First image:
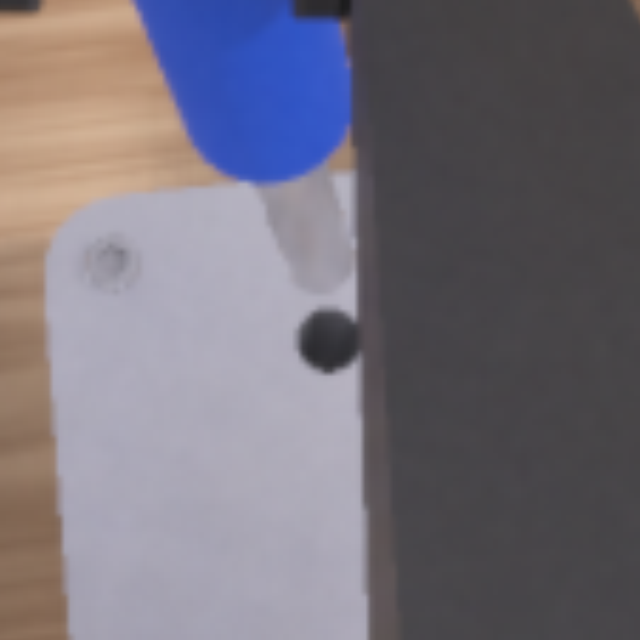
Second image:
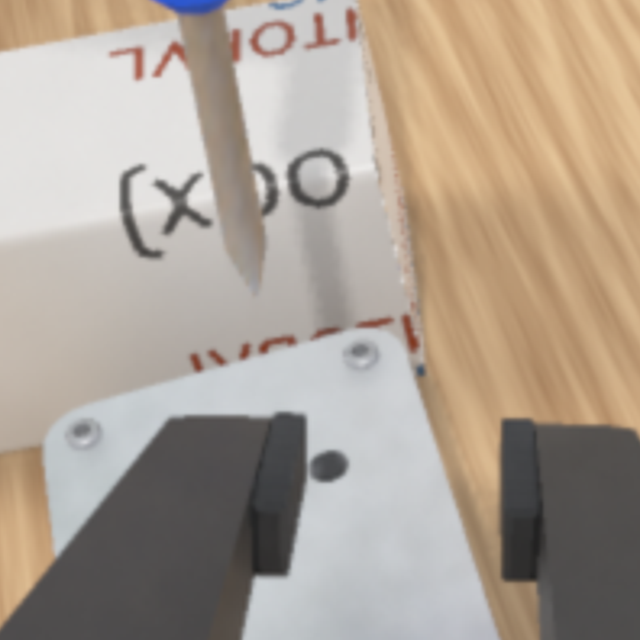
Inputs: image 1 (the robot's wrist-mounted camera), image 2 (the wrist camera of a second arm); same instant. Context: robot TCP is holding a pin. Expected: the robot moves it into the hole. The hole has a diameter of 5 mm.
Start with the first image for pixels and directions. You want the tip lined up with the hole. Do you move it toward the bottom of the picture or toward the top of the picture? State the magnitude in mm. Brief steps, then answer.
Tip at [329, 290], hole at [329, 340]
Gap along the axis ≈ 29.1 mm
Pushed straight in, it lands at [316, 363]
Its miss has a component of 23.4 px toward the bottom of the picture
Scale that way ≈ 12.95 px/mm
Offset = 23.4 / 12.95 = 1.8 mm
Answer: up, 1.8 mm
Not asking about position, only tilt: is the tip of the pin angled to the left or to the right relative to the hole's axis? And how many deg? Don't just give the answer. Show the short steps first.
Tip at [329, 290]
50 mm back along its center line: [240, 12]
If it were straight, that would be at [364, 97]
The difference has a component of 124.3 px to the left
At about 19.65 px/mm, that's 124.3 / 19.65 = 6.3 mm
Its back end leans asin(6.3 / 50) = 7° that way, so its tip points to the right
Answer: right, 7°
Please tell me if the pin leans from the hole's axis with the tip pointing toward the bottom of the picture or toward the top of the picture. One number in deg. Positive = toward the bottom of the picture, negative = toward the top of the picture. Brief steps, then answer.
Tip at [329, 290]
50 mm back along its center line: [240, 12]
If it were straight, that would be at [364, 97]
The difference has a component of 86.7 px toward the top of the picture
At about 18.99 px/mm, that's 86.7 / 18.99 = 4.6 mm
Its back end leans asin(4.6 / 50) = 5° that way, so its tip points toward the bottom of the picture
Answer: 5
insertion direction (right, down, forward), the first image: [-0.04, 0.37, 0.93]
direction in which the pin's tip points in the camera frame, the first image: [0.09, 0.45, 0.89]
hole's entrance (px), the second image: [328, 466]
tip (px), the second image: [255, 295]
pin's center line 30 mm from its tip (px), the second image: [207, 48]
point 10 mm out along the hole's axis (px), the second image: [310, 412]
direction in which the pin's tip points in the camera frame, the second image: [0.06, 0.75, 0.66]
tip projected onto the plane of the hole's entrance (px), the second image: [313, 463]
